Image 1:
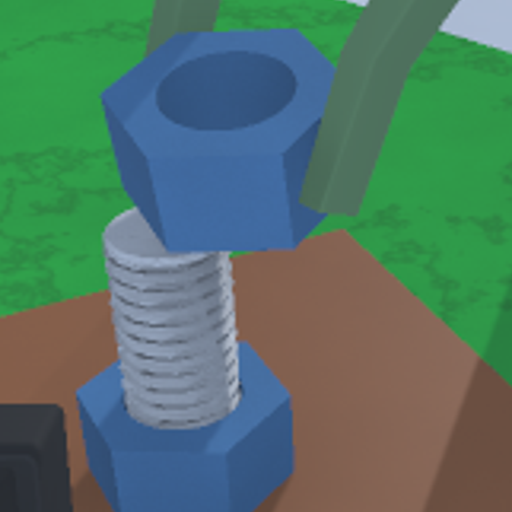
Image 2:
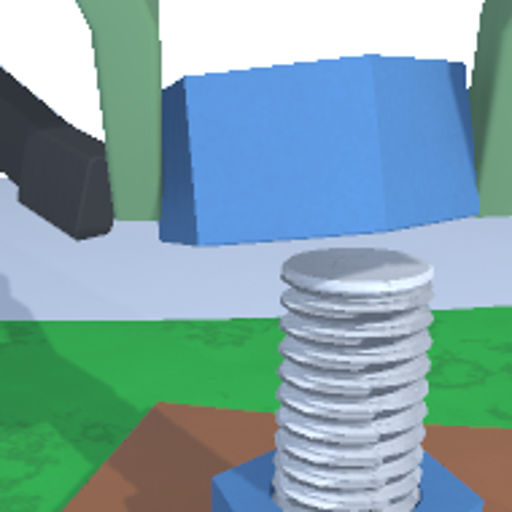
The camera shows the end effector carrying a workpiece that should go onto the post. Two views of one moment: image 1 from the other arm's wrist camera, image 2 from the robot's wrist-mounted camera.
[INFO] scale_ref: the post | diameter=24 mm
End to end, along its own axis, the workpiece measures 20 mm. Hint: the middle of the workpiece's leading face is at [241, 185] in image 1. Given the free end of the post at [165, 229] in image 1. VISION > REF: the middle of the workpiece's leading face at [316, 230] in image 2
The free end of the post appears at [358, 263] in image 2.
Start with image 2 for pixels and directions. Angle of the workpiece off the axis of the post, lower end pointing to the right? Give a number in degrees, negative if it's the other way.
6.3
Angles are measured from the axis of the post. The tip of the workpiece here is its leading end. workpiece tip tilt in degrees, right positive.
6.3
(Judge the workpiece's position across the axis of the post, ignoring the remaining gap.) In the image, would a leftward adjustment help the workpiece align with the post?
No
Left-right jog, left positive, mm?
-6 mm
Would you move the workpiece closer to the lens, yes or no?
No
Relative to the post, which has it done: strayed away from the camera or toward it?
toward
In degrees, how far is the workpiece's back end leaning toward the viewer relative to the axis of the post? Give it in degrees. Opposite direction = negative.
-8.6
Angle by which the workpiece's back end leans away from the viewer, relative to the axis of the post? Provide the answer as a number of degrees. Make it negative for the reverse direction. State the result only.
8.6
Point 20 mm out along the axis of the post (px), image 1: [154, 129]
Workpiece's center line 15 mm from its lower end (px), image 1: [230, 116]
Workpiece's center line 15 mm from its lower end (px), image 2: [306, 119]
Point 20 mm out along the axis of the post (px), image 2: [361, 130]
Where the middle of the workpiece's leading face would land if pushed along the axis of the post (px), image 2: [314, 285]
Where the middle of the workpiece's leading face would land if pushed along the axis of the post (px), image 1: [244, 222]
